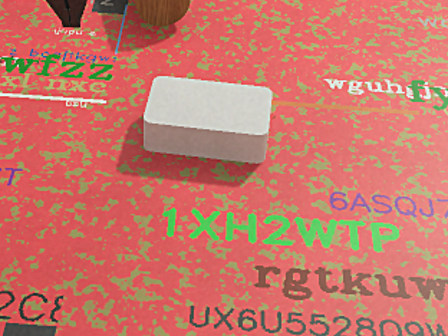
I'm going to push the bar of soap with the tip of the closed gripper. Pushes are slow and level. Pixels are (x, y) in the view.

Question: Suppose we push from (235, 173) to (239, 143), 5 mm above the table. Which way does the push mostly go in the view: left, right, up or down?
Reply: up

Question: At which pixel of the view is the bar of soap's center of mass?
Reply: (208, 118)

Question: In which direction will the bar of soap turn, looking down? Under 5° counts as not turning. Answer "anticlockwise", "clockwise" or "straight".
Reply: anticlockwise
